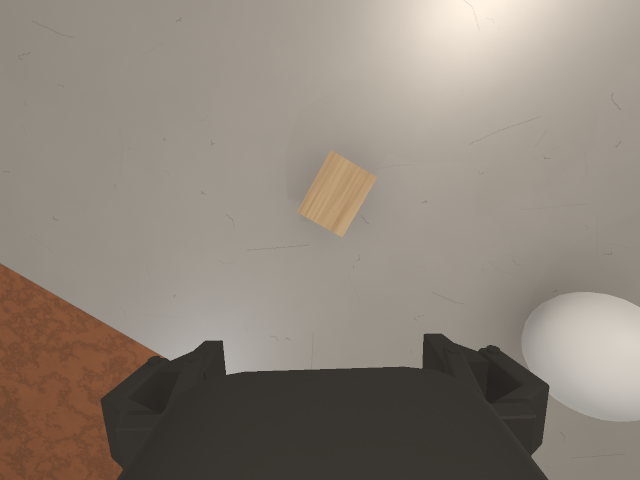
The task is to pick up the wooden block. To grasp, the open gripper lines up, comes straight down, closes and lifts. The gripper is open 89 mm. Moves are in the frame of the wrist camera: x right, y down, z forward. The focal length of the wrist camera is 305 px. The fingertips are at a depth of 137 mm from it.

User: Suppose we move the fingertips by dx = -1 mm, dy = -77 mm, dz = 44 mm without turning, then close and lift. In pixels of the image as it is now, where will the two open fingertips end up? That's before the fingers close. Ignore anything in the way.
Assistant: (246, 201) and (395, 197)

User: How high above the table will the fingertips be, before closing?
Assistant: 13 mm

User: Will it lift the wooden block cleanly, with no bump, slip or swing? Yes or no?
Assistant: Yes

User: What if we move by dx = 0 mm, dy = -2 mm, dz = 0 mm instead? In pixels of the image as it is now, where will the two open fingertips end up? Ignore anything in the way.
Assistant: (224, 357) and (422, 351)

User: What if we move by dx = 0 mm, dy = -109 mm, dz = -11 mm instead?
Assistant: (216, 108) and (431, 101)

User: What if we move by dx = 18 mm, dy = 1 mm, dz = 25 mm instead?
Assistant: (273, 344) and (440, 338)

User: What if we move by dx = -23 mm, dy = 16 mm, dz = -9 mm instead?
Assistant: (162, 408) and (374, 402)
